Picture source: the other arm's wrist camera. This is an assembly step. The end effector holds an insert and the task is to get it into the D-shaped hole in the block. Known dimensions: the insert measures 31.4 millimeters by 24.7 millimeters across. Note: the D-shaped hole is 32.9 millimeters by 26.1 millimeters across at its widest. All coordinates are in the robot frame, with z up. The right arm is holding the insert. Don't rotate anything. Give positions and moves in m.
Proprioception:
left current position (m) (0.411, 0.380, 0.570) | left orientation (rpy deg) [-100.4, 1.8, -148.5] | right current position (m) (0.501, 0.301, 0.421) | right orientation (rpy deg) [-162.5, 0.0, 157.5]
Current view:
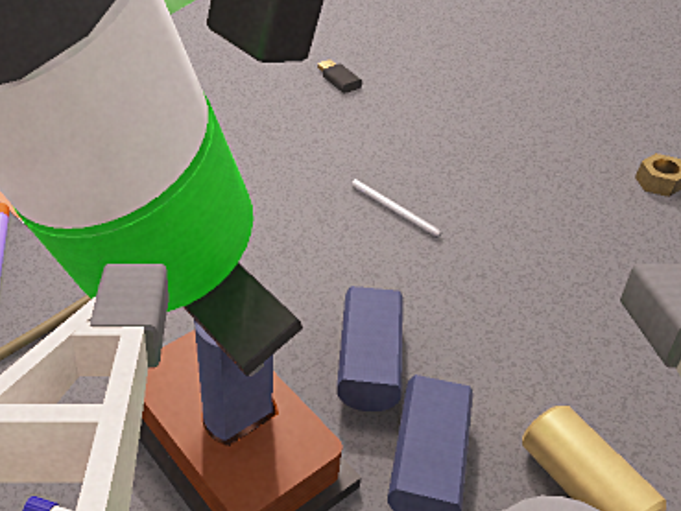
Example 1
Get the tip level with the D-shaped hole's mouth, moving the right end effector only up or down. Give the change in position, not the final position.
(0.000, 0.000, -0.002)

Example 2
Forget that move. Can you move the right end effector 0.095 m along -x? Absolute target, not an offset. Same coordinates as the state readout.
(0.406, 0.301, 0.421)
